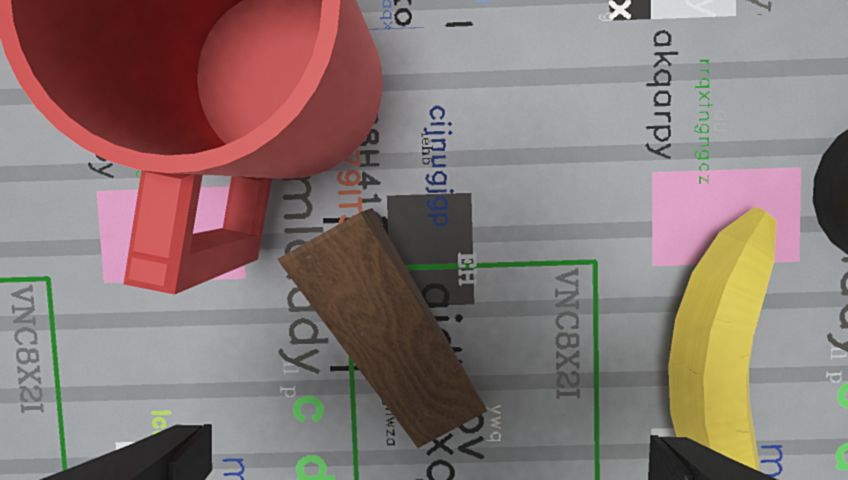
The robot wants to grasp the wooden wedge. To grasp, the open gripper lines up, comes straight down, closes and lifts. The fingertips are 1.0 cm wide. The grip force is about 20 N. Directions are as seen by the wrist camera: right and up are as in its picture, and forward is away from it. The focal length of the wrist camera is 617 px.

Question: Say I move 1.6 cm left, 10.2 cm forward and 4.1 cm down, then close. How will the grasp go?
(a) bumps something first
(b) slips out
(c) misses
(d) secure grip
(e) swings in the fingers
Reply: c

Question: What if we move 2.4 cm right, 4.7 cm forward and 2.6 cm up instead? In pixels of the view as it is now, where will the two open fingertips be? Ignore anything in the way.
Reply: (358, 296) and (675, 303)
